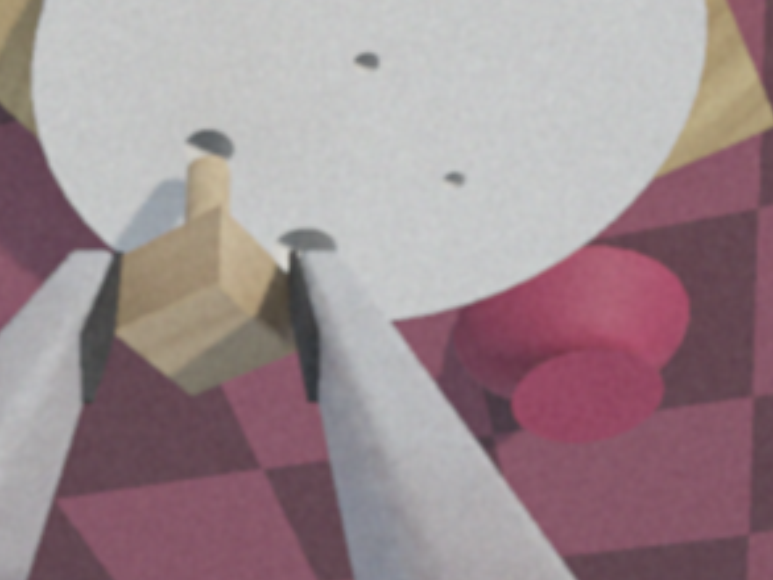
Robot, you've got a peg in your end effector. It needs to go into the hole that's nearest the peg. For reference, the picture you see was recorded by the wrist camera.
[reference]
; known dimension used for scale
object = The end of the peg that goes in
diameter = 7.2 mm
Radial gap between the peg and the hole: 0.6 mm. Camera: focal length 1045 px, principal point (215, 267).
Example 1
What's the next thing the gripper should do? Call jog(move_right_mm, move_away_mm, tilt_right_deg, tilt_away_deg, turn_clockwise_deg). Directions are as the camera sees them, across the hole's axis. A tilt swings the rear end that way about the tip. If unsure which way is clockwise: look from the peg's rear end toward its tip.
jog(0.0, 0.0, 0, 0, 0)

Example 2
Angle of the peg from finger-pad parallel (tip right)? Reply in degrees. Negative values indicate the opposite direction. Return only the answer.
0.0
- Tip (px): (208, 172)
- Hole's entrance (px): (208, 148)
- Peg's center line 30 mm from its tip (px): (205, 317)
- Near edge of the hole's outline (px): (209, 129)
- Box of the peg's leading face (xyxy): [185, 155, 230, 189]
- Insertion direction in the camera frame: [0.01, -0.73, 0.68]
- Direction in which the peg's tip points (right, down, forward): [0.01, -0.73, 0.68]
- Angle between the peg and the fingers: 32.5°
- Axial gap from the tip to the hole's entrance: 5.7 mm
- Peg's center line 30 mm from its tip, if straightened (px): (205, 317)
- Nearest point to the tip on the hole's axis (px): (208, 172)
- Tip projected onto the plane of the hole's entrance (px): (208, 149)
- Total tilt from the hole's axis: 0.0°
